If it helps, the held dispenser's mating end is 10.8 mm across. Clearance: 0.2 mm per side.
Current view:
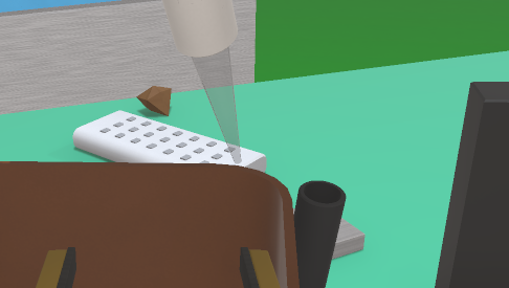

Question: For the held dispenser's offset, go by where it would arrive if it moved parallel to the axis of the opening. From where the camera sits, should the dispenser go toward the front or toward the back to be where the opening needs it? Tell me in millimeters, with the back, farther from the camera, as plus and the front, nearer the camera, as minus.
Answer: -1.3 mm
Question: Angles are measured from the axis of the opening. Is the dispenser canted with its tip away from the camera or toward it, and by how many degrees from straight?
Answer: Tip away from the camera, 17°
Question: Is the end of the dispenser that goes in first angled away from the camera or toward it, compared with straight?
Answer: away
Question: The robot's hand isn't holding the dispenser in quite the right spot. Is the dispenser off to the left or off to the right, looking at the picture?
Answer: It's off to the left.
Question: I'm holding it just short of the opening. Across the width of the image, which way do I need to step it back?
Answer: To the right.
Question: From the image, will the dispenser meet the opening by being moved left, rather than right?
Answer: No
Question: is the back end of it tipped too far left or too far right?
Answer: left
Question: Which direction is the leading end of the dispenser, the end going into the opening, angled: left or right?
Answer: right
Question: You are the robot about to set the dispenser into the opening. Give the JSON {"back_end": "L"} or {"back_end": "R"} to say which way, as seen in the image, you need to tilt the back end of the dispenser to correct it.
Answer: {"back_end": "R"}
